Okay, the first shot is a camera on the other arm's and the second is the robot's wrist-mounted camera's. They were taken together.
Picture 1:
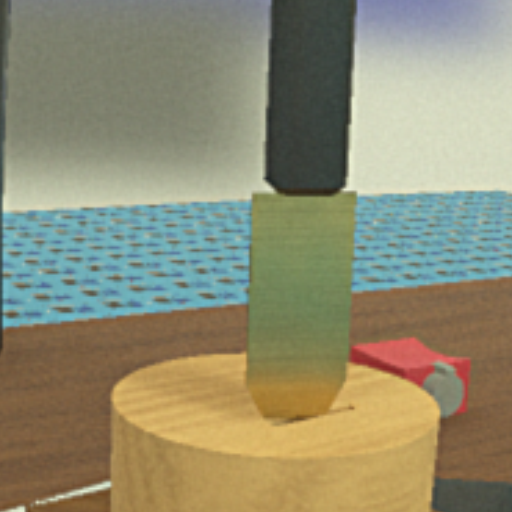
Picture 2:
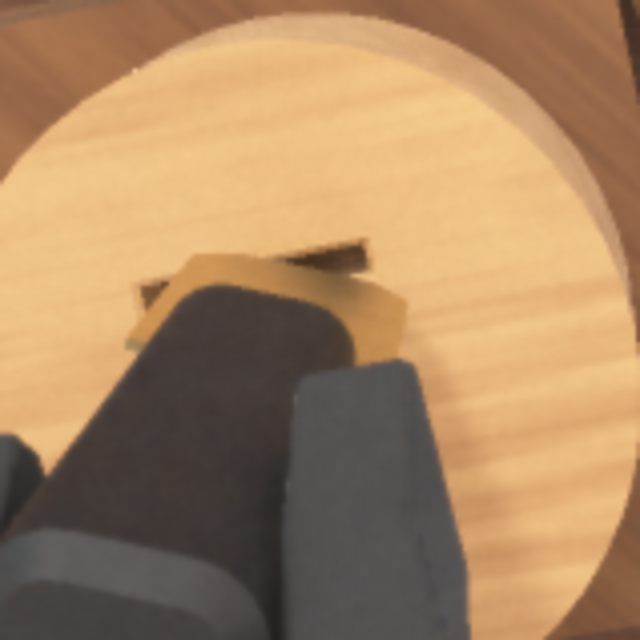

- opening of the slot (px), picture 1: x=314, y=413
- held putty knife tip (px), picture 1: x=294, y=416
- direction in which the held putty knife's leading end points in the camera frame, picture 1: [-0.05, 0.97, 0.26]
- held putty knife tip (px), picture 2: x=306, y=269
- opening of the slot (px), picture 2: x=253, y=280
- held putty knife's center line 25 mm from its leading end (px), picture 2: x=283, y=315
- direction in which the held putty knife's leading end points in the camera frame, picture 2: [0.07, -0.03, 1.00]
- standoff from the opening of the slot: 0 mm
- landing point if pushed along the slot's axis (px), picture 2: x=306, y=269
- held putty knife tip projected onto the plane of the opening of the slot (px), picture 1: x=294, y=418
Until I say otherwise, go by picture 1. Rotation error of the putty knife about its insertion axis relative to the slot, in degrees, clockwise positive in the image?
+24
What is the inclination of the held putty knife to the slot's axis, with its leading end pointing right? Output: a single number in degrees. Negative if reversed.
1
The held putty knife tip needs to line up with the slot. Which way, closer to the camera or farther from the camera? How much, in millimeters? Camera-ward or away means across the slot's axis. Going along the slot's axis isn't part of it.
4 mm farther
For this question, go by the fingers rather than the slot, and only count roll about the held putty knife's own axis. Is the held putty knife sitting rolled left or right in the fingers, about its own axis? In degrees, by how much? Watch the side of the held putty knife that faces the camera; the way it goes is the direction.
24 degrees left
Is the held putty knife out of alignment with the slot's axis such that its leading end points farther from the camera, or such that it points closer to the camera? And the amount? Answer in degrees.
2 degrees farther
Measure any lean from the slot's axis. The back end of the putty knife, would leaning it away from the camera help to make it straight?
Yes
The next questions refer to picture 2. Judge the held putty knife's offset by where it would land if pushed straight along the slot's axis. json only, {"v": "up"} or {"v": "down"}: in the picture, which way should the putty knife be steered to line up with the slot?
{"v": "down"}
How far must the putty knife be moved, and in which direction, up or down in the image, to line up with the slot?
1 mm down
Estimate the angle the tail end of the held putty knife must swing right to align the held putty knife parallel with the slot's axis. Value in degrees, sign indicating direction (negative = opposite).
-2
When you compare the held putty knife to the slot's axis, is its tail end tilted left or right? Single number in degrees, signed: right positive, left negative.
2
